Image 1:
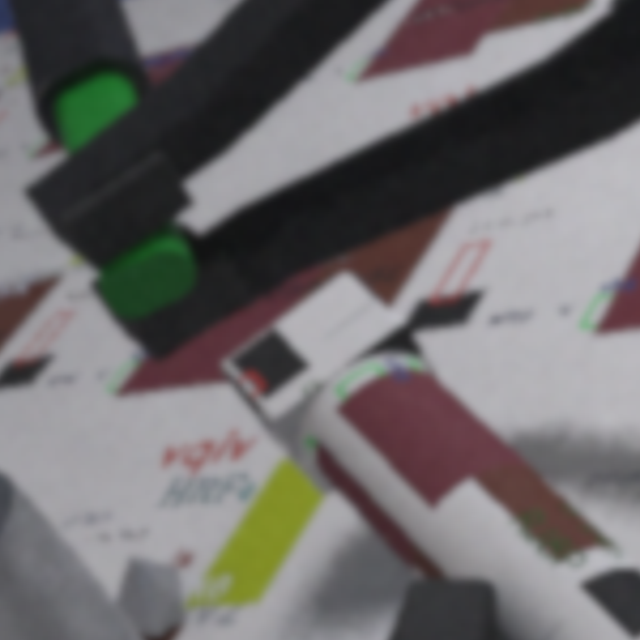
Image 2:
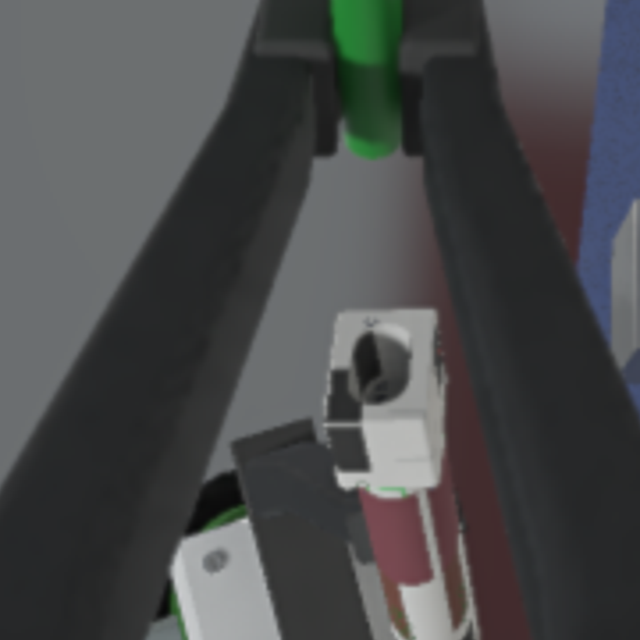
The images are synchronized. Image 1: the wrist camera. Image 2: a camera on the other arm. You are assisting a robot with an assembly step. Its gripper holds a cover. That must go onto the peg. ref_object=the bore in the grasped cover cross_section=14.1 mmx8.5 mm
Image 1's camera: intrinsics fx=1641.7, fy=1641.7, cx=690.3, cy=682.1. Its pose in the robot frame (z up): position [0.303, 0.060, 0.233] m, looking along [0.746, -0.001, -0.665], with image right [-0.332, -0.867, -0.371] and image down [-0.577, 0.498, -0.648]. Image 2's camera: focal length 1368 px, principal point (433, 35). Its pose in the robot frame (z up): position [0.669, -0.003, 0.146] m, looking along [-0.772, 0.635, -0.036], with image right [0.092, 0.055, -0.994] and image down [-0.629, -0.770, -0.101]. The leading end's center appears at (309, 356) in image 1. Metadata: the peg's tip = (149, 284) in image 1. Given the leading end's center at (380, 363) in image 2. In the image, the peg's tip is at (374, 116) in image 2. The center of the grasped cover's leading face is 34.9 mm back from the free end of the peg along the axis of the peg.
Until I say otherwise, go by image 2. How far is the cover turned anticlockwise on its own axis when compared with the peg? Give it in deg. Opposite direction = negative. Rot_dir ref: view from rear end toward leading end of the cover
+2

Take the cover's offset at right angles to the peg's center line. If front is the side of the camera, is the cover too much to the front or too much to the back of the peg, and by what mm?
Too much to the front, 16.5 mm.

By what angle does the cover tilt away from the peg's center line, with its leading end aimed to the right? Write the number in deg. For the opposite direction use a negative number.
-5

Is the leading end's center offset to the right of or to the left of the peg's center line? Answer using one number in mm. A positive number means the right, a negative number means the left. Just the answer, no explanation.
-1.1

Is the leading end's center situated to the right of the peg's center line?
No

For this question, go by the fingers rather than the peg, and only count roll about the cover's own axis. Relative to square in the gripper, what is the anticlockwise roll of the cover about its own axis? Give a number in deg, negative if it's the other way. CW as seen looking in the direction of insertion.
+20

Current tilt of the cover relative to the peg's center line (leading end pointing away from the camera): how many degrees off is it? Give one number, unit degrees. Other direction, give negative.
+14

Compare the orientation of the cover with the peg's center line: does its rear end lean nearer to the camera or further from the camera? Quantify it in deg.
14° nearer
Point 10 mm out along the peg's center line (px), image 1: (159, 319)
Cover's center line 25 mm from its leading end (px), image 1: (408, 455)
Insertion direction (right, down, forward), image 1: [-0.37, -0.63, 0.68]
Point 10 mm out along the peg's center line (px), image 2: (376, 161)
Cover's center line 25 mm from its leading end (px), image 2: (403, 472)
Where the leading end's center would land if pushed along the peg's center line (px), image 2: (371, 230)
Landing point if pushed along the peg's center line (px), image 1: (257, 230)

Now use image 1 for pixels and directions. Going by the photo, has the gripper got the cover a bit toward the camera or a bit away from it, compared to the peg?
A bit toward the camera, 3.2 mm.

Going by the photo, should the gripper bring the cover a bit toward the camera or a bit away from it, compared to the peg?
A bit away from the camera, 3.2 mm.
